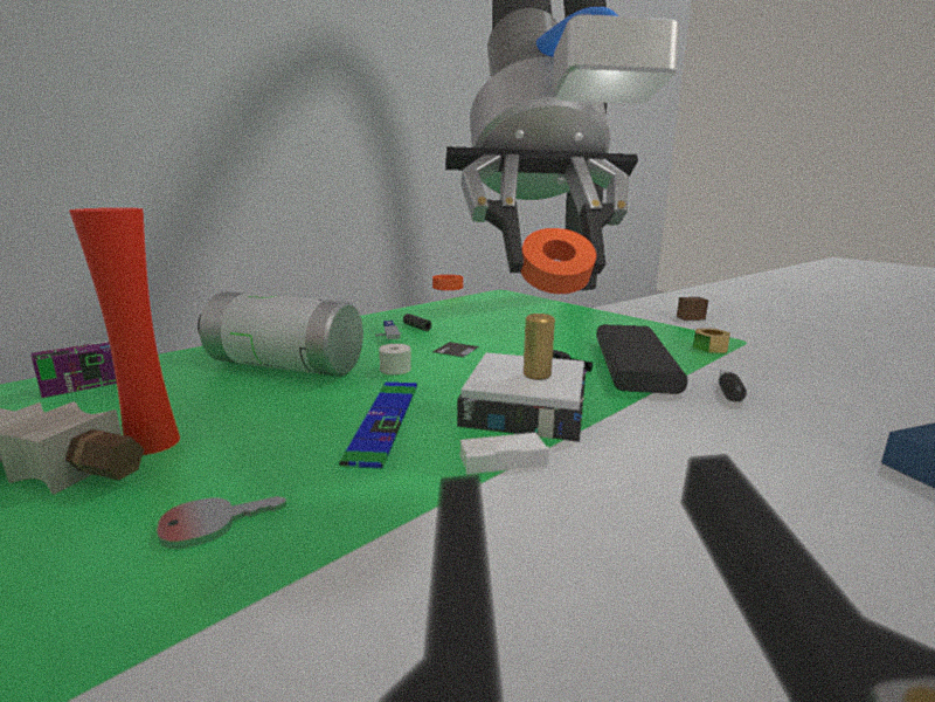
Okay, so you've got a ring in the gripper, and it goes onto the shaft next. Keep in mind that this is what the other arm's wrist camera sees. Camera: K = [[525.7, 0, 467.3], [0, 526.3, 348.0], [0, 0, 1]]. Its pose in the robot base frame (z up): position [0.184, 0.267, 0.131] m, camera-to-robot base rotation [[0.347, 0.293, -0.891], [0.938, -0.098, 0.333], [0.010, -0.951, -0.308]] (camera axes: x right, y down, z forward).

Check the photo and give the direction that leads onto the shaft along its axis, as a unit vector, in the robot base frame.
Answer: [0.00, 0.00, -1.00]

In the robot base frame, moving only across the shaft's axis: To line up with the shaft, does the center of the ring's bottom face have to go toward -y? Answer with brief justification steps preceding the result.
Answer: Move to the right ≈ -6.3 mm, along [0.49, 0.87, 0.00]
Move away from the viewer ≈ -1.0 mm, along [-0.87, 0.49, 0.00]
y: -6.3 × 0.87 + -1.0 × 0.49 = -6.0 mm
So: yes

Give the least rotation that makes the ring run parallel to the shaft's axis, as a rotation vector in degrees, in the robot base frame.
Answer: [-8, -30, 0]

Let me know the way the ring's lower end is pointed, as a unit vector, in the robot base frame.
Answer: [-0.50, 0.14, -0.85]

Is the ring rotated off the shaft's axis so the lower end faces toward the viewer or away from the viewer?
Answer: away

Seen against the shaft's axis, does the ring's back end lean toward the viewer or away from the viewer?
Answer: toward

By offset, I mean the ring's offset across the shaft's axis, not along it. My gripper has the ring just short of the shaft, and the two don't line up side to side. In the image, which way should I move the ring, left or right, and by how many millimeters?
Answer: Left, 6.3 mm

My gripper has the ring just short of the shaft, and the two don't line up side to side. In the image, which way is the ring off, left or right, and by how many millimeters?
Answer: Right, 6.3 mm

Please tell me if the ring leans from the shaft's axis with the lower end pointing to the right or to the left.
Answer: left

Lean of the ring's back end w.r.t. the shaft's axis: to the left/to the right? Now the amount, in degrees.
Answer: 7 degrees right

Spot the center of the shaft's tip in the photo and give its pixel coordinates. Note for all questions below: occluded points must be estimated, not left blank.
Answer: (540, 316)

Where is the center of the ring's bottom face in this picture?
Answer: (554, 270)

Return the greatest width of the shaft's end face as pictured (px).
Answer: 26

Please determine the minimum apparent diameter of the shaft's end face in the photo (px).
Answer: 6

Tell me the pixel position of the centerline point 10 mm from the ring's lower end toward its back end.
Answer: (557, 255)

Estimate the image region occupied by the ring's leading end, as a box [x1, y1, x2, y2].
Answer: [519, 247, 589, 294]

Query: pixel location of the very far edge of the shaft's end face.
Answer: (540, 313)

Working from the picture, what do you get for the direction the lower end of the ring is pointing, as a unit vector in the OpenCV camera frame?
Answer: [-0.06, 0.65, 0.76]

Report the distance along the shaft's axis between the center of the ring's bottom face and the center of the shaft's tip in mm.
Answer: 26.1 mm

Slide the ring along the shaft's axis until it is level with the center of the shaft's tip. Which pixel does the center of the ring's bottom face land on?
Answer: (551, 316)

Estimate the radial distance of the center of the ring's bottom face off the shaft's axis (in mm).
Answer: 6.3
